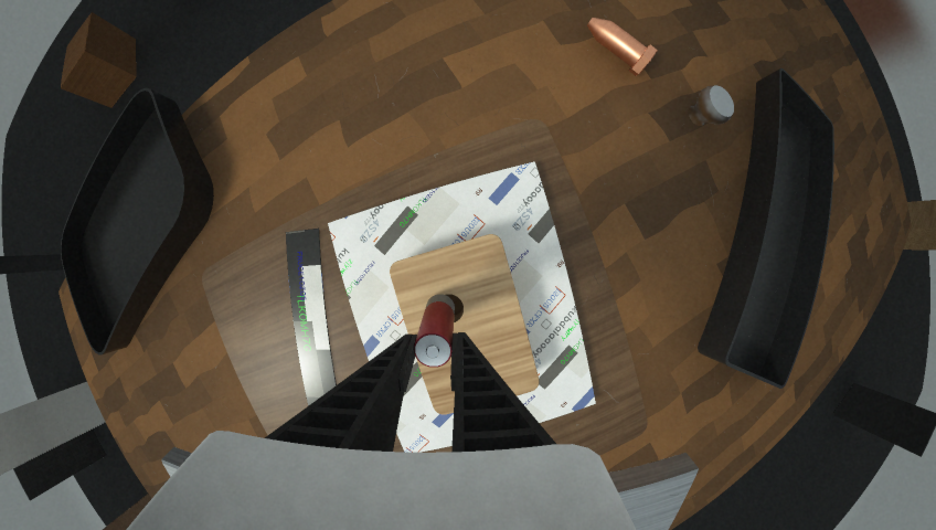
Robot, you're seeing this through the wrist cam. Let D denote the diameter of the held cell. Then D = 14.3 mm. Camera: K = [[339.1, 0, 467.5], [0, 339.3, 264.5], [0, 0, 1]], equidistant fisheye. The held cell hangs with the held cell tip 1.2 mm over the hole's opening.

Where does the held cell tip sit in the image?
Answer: (440, 307)
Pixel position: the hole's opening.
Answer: (448, 308)
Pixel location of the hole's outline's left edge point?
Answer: (433, 308)
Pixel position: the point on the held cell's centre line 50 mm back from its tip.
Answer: (432, 350)
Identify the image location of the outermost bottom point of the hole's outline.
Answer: (448, 323)
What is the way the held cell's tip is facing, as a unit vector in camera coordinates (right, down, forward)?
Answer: [-0.02, -0.20, 0.98]
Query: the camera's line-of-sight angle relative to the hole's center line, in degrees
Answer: 10 degrees
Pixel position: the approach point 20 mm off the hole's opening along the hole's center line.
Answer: (446, 316)
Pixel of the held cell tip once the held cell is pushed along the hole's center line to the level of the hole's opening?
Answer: (440, 307)
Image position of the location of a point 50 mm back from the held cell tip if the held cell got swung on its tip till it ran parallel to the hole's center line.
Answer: (429, 329)
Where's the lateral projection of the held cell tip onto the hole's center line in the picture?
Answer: (448, 309)
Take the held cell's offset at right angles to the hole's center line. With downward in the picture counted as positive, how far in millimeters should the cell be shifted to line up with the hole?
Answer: +1.0 mm
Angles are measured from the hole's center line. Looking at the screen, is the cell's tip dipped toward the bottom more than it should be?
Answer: No
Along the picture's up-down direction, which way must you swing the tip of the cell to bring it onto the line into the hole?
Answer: Downward
